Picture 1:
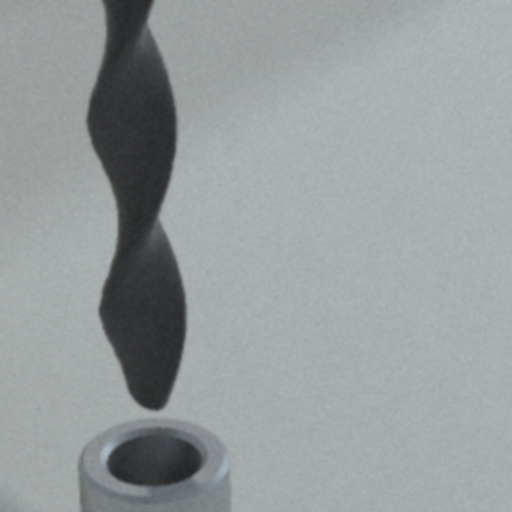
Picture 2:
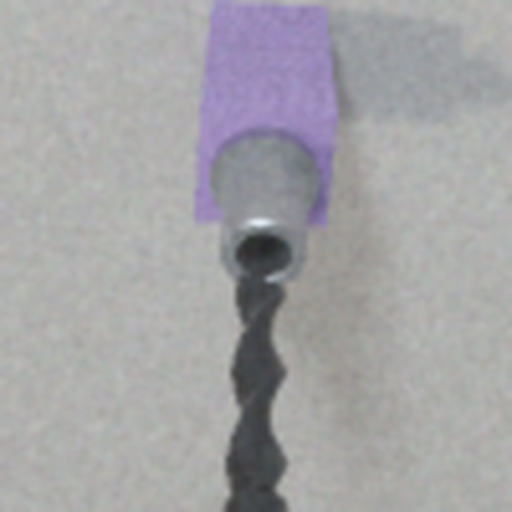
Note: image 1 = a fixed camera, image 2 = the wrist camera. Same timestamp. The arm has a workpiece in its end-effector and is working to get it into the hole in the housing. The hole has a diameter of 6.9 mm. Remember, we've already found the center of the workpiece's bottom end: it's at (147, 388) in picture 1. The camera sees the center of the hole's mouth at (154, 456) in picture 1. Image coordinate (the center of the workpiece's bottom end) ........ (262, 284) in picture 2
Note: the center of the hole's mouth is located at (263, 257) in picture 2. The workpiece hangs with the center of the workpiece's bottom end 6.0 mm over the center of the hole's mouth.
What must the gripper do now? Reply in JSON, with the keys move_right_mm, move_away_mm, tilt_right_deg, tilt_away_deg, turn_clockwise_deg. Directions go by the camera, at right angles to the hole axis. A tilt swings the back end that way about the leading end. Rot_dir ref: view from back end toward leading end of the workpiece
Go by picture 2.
{"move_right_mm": 0.2, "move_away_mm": -0.2, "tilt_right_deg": 0, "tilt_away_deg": -1, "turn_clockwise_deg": 0}
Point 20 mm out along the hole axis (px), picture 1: (144, 221)
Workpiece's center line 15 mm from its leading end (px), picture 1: (137, 209)
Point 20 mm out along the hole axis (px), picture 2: (262, 351)
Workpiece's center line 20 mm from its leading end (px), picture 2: (259, 386)
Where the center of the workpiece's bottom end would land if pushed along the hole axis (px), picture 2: (262, 258)
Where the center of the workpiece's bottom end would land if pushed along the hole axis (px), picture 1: (150, 456)
